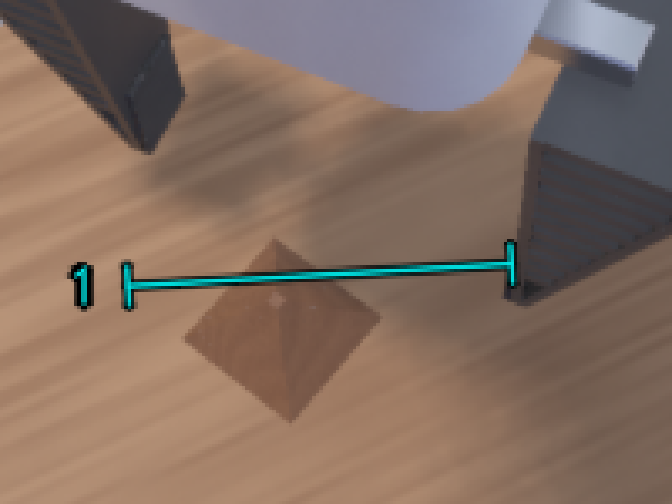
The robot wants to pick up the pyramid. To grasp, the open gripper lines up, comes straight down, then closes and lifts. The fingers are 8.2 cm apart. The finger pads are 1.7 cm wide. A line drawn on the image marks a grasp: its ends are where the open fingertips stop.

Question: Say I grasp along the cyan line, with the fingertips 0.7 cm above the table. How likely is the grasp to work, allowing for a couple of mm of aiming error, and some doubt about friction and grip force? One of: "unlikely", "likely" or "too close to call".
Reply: unlikely
